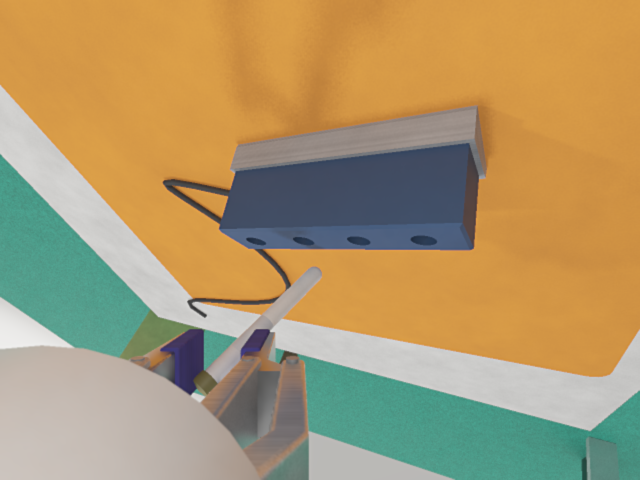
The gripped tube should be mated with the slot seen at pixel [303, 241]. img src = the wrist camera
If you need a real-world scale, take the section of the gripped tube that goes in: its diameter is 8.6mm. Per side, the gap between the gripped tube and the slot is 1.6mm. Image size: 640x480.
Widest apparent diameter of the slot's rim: 22 px
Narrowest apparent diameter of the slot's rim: 7 px
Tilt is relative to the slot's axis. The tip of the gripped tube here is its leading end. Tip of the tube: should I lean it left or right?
Left.
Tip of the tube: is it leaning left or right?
Right.
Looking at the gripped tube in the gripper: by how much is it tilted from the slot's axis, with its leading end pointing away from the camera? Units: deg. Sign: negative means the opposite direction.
19.3
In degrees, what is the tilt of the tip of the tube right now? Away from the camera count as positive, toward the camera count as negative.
+19.3°
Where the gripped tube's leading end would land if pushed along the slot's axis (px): [322, 251]
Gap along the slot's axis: 10.7 mm
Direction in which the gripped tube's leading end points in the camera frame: [0.61, -0.57, 0.55]
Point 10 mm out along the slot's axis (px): [299, 258]
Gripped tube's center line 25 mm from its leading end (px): [289, 298]
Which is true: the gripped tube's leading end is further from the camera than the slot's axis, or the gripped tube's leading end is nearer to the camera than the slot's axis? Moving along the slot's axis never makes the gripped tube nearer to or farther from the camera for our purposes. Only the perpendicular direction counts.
Further
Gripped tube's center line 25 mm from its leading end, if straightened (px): [310, 313]
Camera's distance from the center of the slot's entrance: 21.8 cm
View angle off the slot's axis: 71.1 deg
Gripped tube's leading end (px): [318, 269]
